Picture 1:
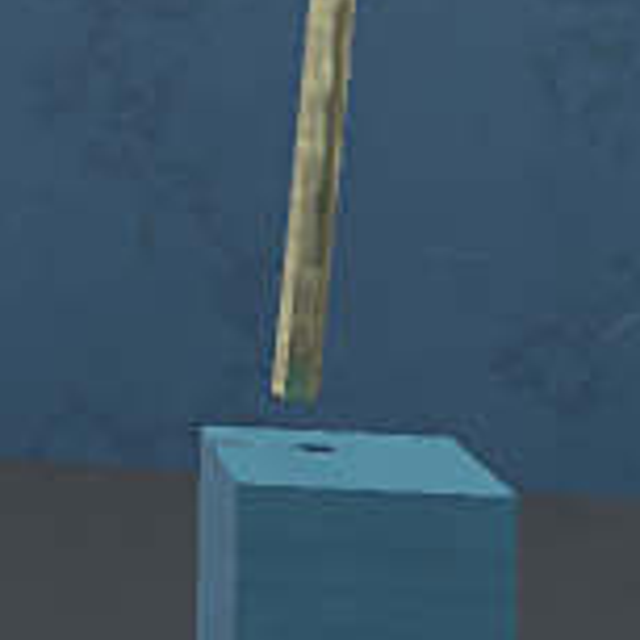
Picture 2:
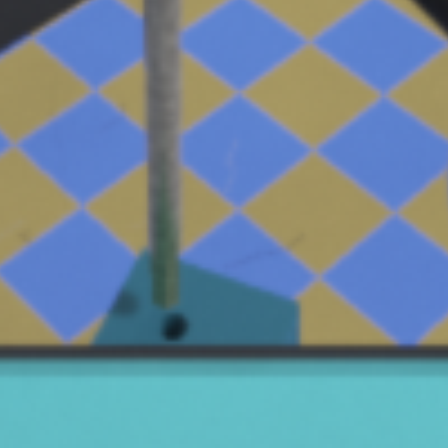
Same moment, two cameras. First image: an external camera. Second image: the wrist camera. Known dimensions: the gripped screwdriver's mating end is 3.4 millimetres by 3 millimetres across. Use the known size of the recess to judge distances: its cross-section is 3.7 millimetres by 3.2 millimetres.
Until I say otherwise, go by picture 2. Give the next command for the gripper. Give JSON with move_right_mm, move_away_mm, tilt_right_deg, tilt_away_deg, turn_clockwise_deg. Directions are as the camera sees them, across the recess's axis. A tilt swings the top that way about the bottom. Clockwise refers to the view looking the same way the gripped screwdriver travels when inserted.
{"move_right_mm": 0.7, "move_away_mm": -1.2, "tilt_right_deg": -1, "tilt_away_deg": 7, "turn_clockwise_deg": 23}
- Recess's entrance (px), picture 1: (311, 447)
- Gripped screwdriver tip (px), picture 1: (294, 396)
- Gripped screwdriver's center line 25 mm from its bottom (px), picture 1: (326, 68)
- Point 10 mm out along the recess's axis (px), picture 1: (313, 312)
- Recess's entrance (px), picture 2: (173, 326)
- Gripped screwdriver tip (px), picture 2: (165, 296)
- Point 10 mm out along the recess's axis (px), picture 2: (171, 268)
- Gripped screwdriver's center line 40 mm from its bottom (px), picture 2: (163, 72)
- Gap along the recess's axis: 3.6 mm
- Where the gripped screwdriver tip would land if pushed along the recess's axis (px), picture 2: (166, 317)
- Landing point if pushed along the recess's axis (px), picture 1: (294, 445)
